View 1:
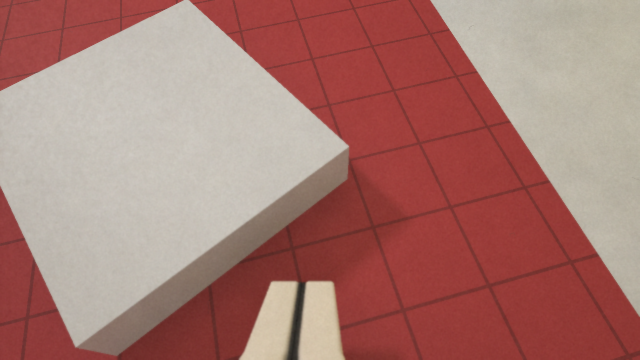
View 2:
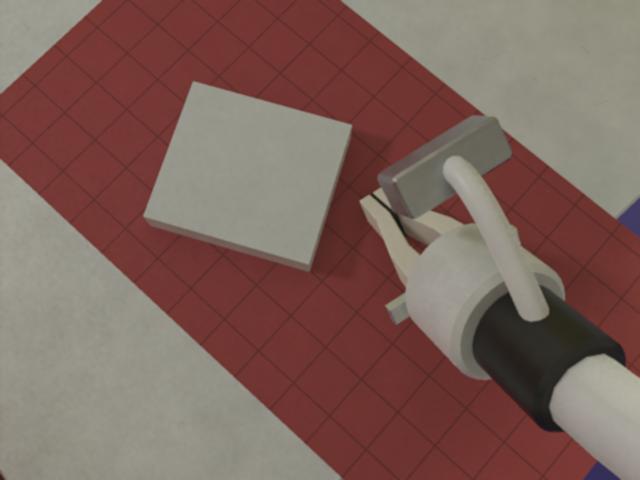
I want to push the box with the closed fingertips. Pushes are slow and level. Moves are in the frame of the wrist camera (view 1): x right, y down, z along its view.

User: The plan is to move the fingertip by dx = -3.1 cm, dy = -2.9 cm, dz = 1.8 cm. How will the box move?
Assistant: It slides along with almost no turn.

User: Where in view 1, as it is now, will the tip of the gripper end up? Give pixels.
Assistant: (221, 212)
